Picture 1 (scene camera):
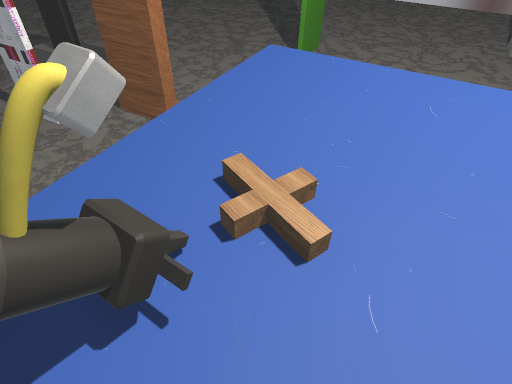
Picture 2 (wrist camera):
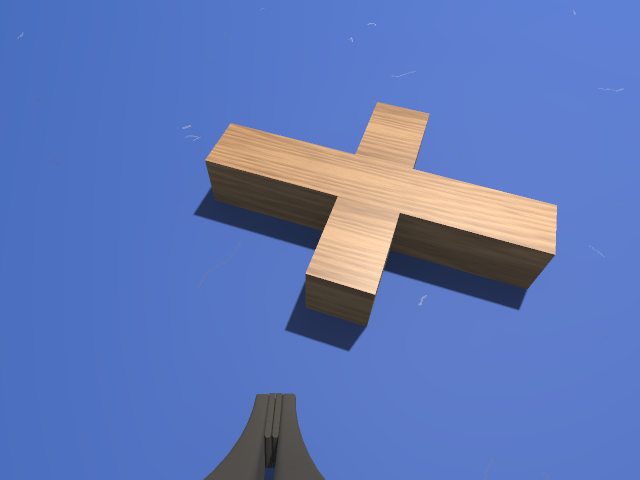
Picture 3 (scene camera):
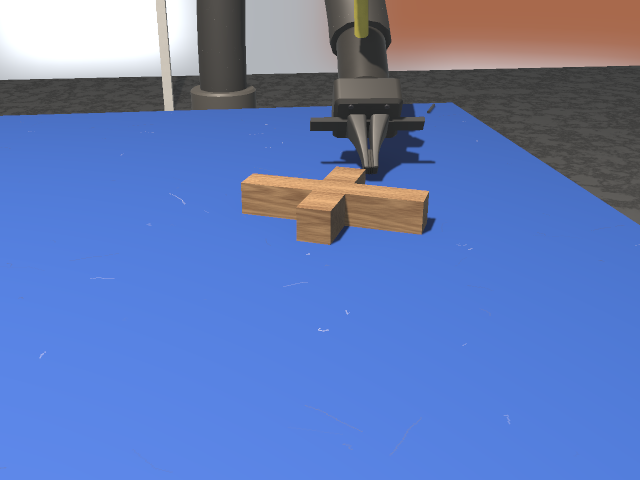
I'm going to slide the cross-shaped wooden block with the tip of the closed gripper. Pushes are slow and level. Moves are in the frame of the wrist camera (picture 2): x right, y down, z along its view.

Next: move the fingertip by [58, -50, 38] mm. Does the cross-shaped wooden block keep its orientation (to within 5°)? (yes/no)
no

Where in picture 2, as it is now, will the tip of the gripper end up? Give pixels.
[422, 255]

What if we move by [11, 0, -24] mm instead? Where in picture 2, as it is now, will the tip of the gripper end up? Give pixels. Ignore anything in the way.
[307, 438]
